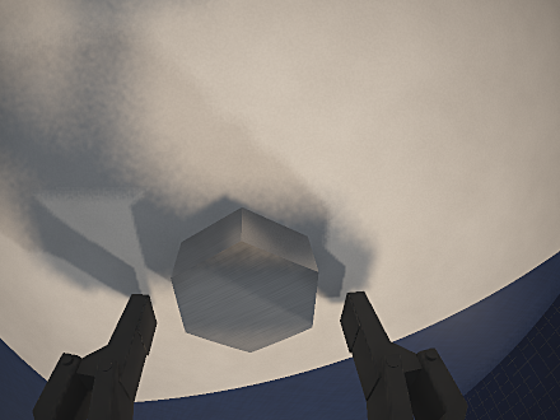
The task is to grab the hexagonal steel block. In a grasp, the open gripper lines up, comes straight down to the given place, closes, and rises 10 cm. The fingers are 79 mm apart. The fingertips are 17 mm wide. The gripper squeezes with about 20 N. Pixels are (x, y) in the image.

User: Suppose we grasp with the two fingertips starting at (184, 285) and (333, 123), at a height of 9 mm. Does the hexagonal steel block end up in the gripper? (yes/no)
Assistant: no
